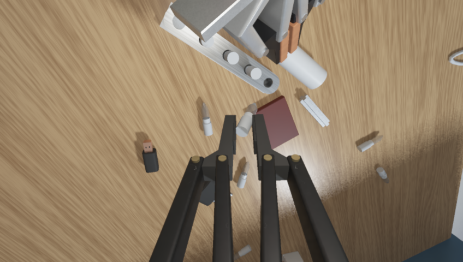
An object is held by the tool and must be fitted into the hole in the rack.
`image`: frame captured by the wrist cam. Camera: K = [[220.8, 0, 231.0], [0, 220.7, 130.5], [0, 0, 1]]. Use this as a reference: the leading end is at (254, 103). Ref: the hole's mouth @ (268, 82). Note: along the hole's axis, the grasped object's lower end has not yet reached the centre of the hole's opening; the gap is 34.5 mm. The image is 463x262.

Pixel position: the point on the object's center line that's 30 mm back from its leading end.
(244, 125)
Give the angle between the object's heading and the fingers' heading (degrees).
17°
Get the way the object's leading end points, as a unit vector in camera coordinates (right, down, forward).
[0.32, -0.62, 0.72]
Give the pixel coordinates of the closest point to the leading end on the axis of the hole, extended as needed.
(283, 91)
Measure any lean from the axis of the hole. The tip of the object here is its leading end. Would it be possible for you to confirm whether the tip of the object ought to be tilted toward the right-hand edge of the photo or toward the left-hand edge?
It ought to be tilted toward the left-hand edge.
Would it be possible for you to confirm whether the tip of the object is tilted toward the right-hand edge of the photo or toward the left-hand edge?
It is tilted toward the right-hand edge.
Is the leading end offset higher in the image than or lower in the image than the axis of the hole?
lower
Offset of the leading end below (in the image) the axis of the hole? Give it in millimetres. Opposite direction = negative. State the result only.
+9.0
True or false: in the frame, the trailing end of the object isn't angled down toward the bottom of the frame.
False
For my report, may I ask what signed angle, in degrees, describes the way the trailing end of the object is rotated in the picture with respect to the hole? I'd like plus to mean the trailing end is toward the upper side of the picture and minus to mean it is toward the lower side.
-16°
